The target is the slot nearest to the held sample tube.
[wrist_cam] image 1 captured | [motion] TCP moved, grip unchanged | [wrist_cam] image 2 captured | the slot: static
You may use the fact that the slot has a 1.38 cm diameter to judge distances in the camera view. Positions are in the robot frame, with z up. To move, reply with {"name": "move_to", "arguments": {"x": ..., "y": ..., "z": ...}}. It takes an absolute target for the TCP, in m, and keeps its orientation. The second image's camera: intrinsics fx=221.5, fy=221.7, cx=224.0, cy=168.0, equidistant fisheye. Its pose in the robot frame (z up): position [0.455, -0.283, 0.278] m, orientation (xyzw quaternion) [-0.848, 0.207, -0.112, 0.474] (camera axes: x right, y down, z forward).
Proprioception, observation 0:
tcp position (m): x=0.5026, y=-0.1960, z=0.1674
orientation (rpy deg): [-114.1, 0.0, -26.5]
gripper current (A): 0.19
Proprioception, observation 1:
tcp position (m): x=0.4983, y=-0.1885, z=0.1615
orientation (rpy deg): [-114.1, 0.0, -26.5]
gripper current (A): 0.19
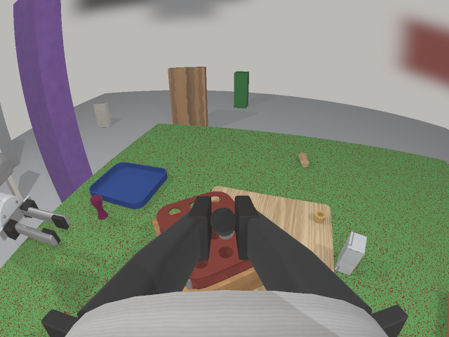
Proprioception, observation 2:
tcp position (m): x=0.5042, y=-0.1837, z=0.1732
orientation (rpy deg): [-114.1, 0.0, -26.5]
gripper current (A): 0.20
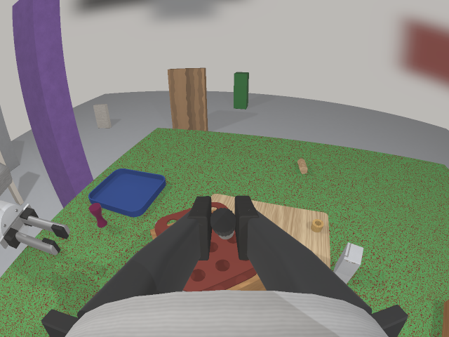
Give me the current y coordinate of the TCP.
-0.1837

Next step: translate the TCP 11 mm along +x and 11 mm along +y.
{"name": "move_to", "arguments": {"x": 0.5152, "y": -0.1727, "z": 0.1732}}

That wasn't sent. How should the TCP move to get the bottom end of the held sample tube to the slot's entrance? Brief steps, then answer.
Now at x=0.5042, y=-0.1837, z=0.1732
Move by x=-0.0030, y=0.0008, z=-0.0477
x: 0.5042 - 0.0030 = 0.5012
y: -0.1837 + 0.0008 = -0.1829
z: 0.1732 - 0.0477 = 0.1255
So: {"name": "move_to", "arguments": {"x": 0.5012, "y": -0.1829, "z": 0.1255}}
